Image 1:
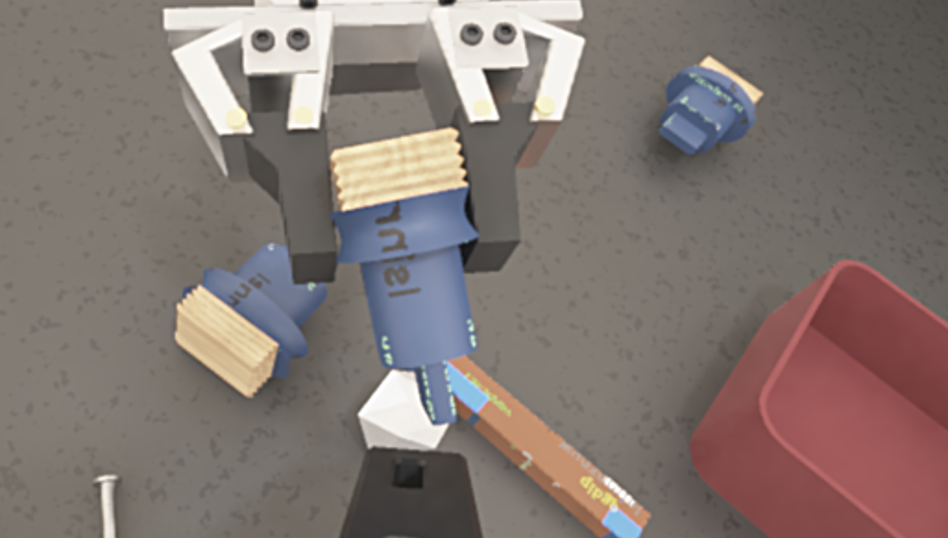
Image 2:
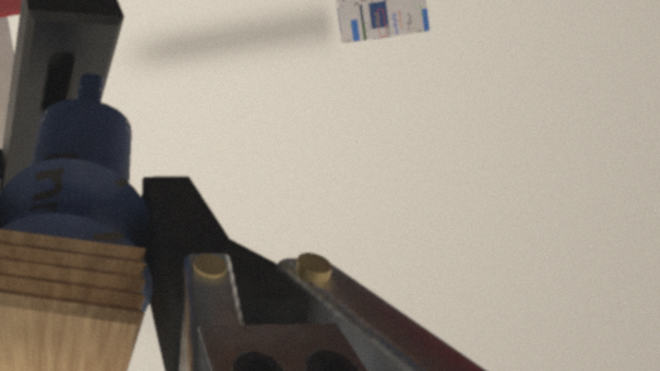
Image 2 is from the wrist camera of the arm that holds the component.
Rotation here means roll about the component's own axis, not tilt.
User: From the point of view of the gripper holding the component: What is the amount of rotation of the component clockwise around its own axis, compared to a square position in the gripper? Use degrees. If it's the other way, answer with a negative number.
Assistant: +2
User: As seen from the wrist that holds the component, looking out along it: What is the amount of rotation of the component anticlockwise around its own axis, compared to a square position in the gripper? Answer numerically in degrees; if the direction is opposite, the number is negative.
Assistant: -2
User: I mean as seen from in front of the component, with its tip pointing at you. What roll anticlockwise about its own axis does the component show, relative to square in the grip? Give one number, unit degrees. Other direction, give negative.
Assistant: +2
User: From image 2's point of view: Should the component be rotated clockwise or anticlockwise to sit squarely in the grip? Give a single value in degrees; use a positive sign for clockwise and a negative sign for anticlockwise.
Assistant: -2
